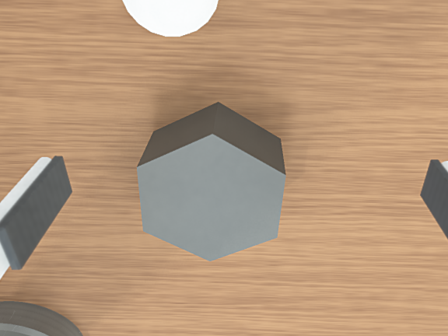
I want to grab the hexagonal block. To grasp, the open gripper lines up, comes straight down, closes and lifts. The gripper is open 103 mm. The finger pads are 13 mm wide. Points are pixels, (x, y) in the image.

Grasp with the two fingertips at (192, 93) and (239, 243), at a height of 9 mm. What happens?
It's held firmly, and lifts cleanly.
